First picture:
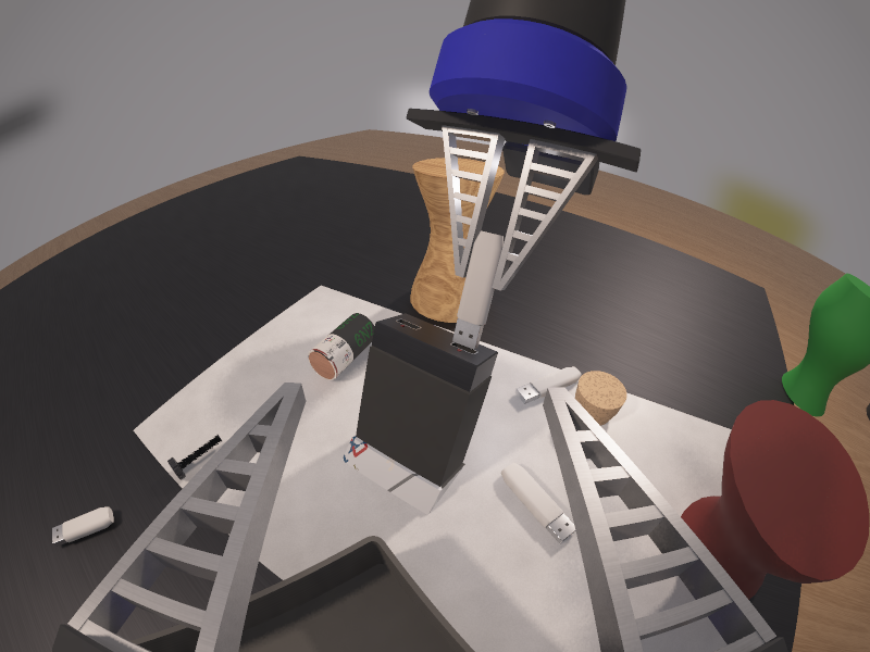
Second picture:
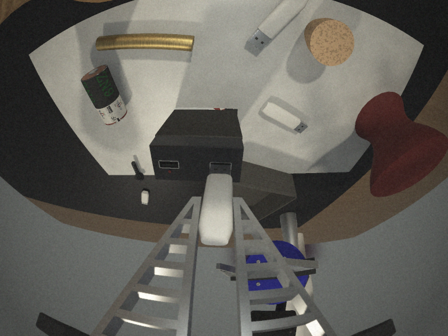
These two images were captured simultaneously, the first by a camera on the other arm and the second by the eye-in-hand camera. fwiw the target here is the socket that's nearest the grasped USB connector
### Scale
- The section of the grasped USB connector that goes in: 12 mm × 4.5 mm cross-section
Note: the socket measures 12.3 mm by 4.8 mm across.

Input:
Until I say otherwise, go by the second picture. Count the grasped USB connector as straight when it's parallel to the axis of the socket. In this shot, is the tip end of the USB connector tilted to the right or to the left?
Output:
It's tilted to the right.

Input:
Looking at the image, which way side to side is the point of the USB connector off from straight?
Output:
Right

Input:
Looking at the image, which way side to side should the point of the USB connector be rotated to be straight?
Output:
Left

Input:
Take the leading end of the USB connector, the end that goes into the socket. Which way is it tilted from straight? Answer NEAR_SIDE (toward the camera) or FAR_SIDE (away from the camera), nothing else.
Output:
FAR_SIDE

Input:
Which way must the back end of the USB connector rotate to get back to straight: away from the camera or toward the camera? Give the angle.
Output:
Away from the camera, 3°
